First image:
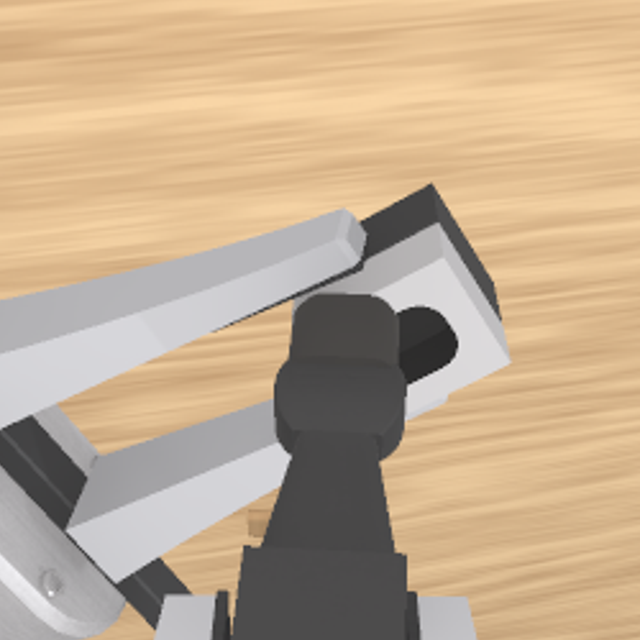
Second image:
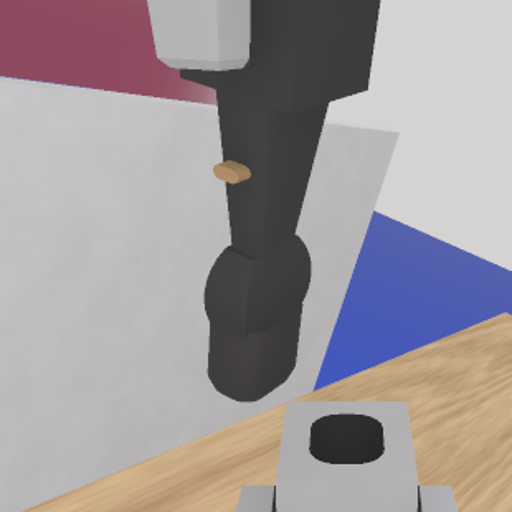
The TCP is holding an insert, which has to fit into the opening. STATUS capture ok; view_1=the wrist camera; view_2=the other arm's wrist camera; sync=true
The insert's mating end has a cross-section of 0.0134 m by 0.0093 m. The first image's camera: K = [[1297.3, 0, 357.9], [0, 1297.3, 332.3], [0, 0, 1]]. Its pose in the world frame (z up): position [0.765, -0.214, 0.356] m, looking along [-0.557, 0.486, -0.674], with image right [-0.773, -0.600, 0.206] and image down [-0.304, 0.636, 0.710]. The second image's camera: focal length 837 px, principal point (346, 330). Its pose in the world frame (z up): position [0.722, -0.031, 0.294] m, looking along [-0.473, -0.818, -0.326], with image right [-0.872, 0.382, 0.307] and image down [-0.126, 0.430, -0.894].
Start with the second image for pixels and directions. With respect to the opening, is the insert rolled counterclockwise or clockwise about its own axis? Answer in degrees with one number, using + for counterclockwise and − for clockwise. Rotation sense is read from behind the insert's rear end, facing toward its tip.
-32.0

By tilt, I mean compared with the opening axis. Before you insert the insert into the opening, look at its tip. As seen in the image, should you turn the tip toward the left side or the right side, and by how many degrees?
The right side, 6.8 degrees

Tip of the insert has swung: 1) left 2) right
1

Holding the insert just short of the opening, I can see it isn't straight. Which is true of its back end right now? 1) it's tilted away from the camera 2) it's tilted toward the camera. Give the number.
2

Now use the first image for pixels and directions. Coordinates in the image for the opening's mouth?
(402, 349)

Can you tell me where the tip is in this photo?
(346, 317)

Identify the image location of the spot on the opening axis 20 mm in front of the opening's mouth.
(409, 435)

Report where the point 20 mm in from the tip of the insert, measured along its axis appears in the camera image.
(337, 431)

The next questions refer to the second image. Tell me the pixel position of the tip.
(251, 379)

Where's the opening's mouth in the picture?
(346, 437)

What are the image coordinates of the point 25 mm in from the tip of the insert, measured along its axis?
(264, 223)

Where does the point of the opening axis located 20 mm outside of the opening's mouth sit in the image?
(346, 315)

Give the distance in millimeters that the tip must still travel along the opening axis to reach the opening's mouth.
10.2 mm

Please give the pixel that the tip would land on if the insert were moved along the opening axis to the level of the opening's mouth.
(254, 440)

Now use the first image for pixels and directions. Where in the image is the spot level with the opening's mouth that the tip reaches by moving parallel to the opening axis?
(346, 277)

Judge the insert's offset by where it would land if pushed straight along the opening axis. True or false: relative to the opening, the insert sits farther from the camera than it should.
False

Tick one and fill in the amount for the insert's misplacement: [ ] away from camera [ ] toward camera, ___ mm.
Toward camera, 12.0 mm
